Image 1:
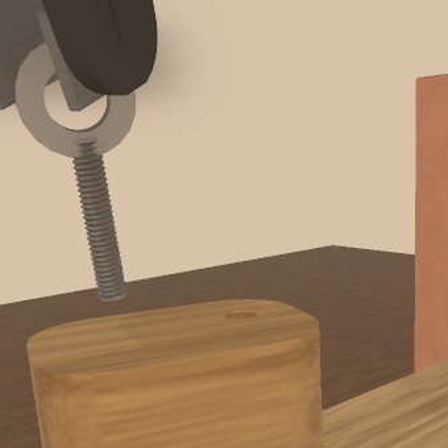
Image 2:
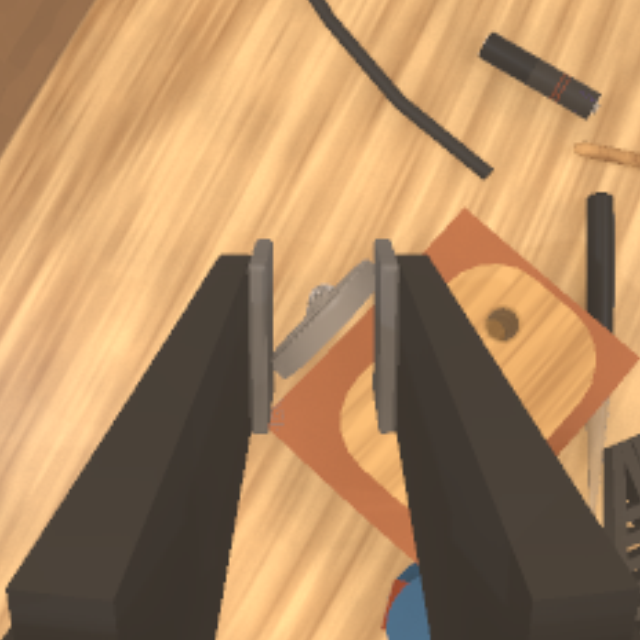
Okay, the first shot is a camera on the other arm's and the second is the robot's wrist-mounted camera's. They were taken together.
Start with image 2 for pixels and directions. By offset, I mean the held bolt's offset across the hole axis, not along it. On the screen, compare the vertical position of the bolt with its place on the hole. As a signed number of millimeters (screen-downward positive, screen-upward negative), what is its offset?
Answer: -5.8 mm
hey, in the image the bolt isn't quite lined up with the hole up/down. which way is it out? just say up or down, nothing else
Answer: up
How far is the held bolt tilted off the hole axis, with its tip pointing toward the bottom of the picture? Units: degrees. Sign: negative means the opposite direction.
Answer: -11
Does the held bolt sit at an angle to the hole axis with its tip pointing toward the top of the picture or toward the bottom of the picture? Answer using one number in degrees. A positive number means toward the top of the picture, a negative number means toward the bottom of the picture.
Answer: 11
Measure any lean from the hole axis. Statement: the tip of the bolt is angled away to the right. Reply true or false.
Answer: false
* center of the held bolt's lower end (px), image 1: [113, 296]
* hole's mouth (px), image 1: [241, 314]
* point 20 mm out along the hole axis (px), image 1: [234, 206]
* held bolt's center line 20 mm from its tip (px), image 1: [96, 204]
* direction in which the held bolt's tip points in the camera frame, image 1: [0.04, 0.90, 0.44]
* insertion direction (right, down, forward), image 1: [0.04, 0.97, 0.25]
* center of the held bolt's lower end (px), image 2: [324, 299]
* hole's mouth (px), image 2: [503, 324]
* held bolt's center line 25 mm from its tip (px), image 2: [325, 310]
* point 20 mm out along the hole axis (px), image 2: [517, 313]
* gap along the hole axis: 0.7 mm
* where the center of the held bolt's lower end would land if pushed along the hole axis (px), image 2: [325, 299]
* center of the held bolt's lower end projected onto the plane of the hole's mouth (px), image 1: [113, 299]
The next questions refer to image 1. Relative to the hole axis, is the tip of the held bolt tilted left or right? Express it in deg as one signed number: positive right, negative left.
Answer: 2
